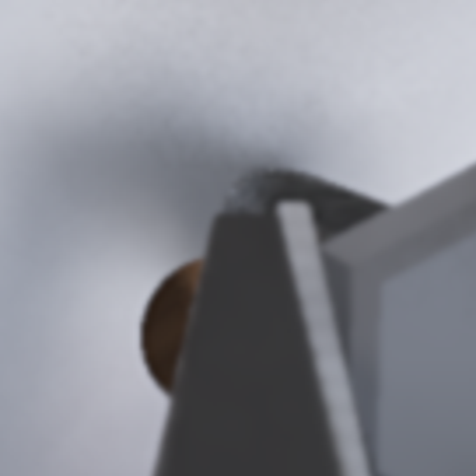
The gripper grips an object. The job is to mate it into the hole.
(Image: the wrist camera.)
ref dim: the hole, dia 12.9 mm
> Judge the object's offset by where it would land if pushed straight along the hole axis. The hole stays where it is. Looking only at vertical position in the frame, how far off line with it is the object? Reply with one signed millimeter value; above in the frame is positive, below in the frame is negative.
+7.9 mm
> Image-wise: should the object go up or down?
Down
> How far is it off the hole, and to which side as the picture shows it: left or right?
4.8 mm to the right
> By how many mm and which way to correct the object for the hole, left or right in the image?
4.8 mm left
